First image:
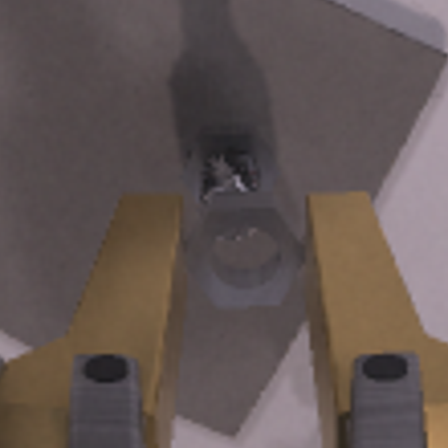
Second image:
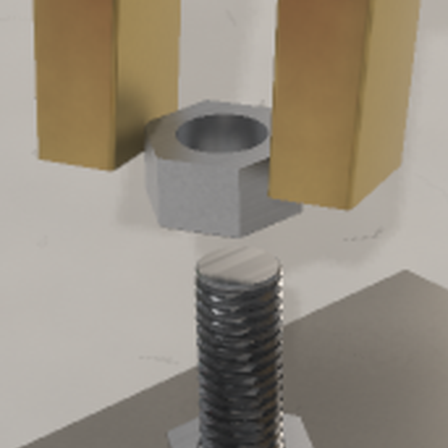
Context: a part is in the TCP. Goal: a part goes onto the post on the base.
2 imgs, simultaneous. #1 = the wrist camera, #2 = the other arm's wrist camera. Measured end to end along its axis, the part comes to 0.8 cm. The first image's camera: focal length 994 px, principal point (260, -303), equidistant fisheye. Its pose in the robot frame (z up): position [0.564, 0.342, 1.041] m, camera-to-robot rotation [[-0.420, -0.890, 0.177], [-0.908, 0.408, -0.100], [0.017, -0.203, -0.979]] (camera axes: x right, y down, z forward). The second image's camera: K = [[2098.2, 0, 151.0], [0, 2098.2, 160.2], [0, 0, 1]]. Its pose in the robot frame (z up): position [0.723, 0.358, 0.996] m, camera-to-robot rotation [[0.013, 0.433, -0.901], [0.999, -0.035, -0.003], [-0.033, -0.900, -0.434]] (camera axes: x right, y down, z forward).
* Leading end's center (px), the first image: (245, 239)
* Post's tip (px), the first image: (228, 214)
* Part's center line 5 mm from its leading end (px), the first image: (245, 250)
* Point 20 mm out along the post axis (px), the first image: (226, 256)
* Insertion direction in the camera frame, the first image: [-0.02, 0.20, 0.98]
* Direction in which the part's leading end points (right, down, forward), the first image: [-0.02, 0.20, 0.98]
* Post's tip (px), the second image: (238, 265)
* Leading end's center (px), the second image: (223, 202)
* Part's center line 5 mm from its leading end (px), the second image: (222, 162)
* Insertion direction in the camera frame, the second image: [0.03, 0.90, 0.43]
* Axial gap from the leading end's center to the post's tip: 6.4 mm
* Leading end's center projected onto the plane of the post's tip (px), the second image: (224, 252)
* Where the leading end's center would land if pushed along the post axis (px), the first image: (244, 227)
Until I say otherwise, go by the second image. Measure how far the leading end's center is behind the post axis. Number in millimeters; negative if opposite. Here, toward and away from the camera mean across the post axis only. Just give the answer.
+3.1
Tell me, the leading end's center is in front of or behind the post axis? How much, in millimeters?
Behind, 3.1 mm
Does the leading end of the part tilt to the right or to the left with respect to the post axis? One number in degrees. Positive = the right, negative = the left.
0.0
